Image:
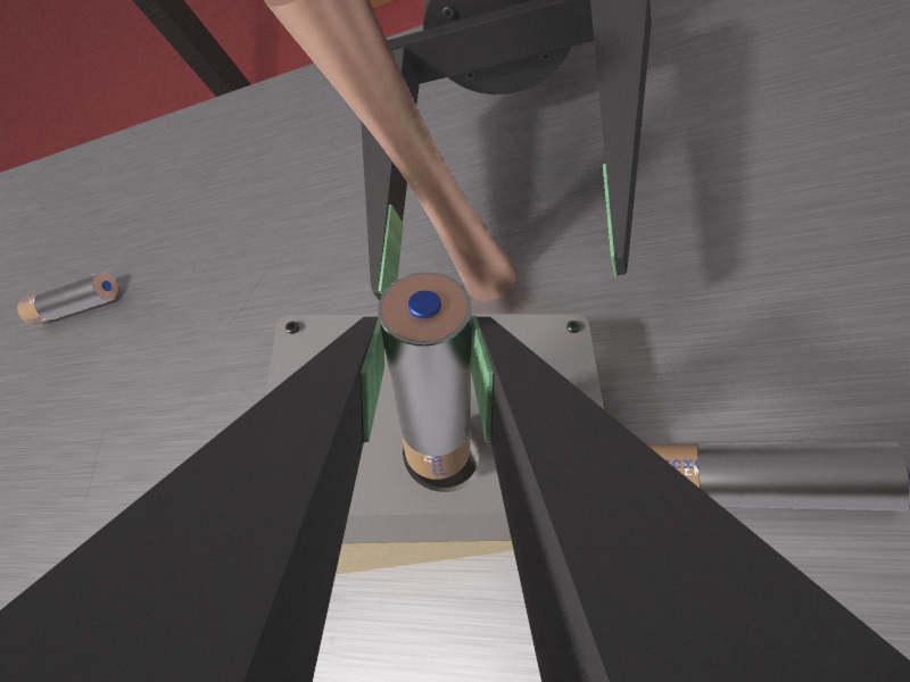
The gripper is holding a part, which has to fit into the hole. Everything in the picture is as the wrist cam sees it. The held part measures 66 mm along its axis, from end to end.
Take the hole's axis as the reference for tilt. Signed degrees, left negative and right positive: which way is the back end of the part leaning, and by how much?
-3°
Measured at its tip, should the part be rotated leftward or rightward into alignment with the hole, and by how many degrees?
Leftward, 3°
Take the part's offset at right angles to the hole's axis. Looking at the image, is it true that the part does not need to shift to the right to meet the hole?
No
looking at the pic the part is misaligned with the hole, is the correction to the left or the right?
to the right
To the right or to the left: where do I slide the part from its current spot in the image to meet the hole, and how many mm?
To the right, 2.0 mm
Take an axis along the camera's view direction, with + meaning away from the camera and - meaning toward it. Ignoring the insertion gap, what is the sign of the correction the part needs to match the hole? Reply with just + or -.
+
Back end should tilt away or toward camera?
toward
